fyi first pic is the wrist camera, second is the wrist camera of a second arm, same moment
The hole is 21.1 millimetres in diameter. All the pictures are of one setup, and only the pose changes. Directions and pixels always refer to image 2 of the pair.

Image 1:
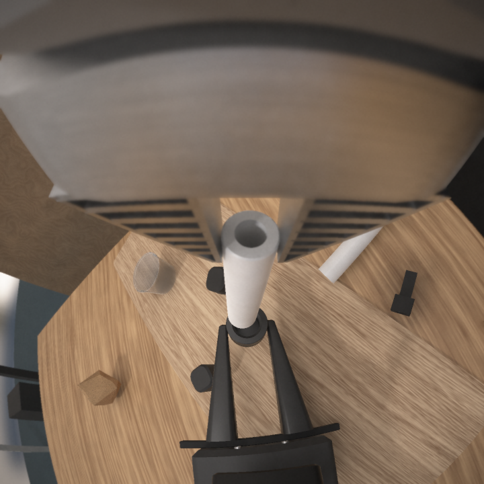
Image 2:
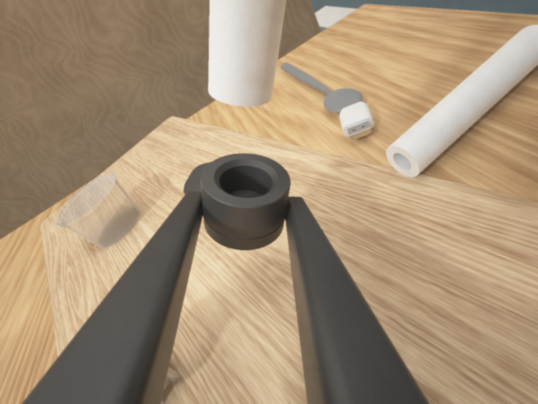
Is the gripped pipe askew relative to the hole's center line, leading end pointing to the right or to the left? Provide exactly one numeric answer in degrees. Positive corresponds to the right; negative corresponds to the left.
-3
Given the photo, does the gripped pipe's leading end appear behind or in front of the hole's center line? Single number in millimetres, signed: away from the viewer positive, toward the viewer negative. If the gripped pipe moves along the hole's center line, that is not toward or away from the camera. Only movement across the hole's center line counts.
1
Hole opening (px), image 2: [246, 176]
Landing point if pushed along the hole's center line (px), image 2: [238, 175]

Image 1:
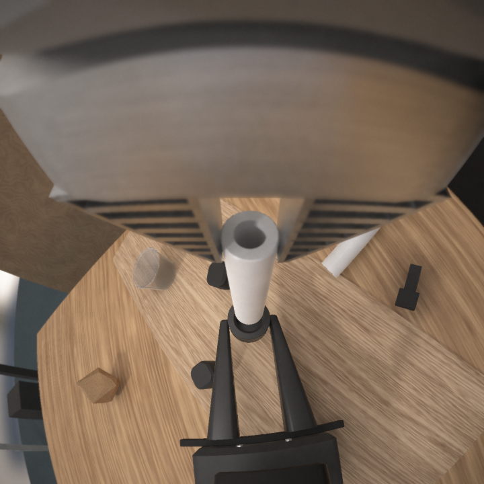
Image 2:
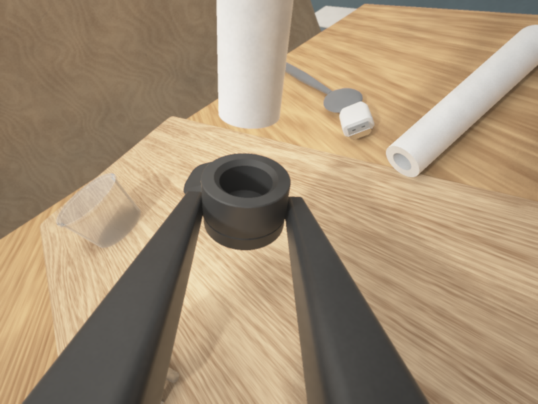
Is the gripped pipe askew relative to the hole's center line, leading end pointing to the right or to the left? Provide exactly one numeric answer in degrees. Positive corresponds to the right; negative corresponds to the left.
0
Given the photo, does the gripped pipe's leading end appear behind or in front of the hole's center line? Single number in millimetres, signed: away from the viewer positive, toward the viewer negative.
0
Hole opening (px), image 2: [246, 176]
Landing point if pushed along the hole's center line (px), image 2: [246, 176]
